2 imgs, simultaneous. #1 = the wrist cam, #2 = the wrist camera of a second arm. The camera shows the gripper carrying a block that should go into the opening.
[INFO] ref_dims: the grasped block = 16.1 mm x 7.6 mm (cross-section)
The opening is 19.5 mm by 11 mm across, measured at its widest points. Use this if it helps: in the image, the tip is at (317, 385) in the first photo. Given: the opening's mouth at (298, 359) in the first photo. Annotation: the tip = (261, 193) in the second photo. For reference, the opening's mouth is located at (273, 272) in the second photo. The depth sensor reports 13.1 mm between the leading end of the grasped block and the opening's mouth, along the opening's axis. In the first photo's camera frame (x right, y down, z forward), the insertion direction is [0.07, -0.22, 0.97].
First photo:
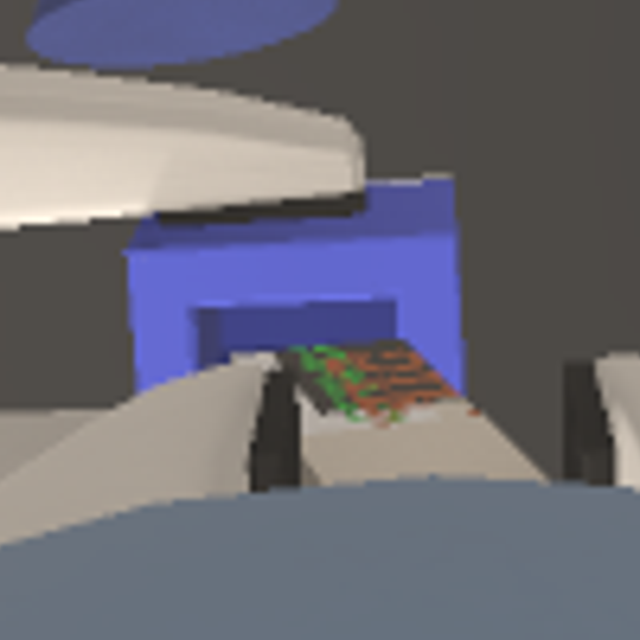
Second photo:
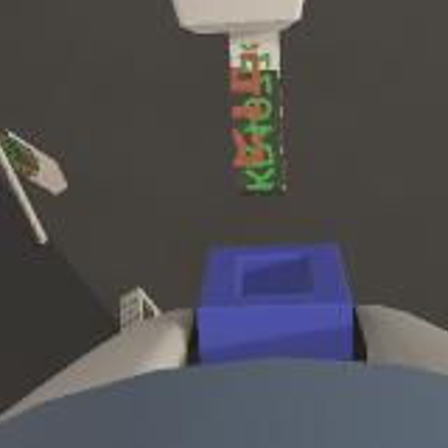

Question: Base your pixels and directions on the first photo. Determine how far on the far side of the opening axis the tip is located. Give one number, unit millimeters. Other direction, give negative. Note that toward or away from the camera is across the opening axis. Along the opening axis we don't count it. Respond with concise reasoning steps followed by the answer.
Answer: The first photo: tip at (317, 385), opening at (298, 359)
The second photo: tip at (261, 193), opening at (273, 272)
Let g be the gap along the axis, d the offset away from the first photo's camera, and s the offset to the right in the first photo
s ≈ 2.2 mm
In the first photo it looks 2.1 mm out along the axis: 0.31 g + 0.95 d - 0.02 s = 2.1
In the second photo it looks 13.3 mm out along the axis: 0.95 g - 0.06 d + 0.31 s = 13.3
Solving: g = 13.2 mm, d = -2.0 mm
Answer: -2.0

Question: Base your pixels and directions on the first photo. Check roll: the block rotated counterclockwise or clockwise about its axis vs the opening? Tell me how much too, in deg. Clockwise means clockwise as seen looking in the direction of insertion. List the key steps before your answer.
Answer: Across its tip, its midline runs from (231, 395) to (402, 376)
Matched to the opening, that would run from (231, 397) to (402, 374)
So it's rolled about 1° clockwise
Answer: clockwise, 1°

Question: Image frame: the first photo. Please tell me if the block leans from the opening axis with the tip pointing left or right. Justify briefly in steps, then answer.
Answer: Tip at (317, 385)
20 mm back along its center line: (376, 457)
If it were straight, that would be at (307, 464)
The difference has a component of 67.5 px right
At about 12.19 px/mm, that's 67.5 / 12.19 = 5.5 mm
Its tail end leans asin(5.5 / 20) = 16° that way, so its tip points left
Answer: left

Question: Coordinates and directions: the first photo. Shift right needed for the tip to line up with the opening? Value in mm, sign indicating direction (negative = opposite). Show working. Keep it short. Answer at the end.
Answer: Tip at (317, 385), opening at (298, 359)
Gap along the axis ≈ 13.1 mm
Pushed straight in, it lands at (323, 342)
Its miss has a component of 22.2 px right
Scale that way ≈ 10.28 px/mm
Offset = 22.2 / 10.28 = 2.2 mm
Answer: -2.2
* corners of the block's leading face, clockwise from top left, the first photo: (229, 355), (401, 336), (403, 415), (233, 435)
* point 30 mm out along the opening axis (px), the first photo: (280, 470)
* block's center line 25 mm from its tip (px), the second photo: (255, 43)
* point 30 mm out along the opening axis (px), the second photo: (267, 93)
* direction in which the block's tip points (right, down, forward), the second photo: [0.04, 1.00, 0.00]
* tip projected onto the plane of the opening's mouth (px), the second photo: (263, 268)
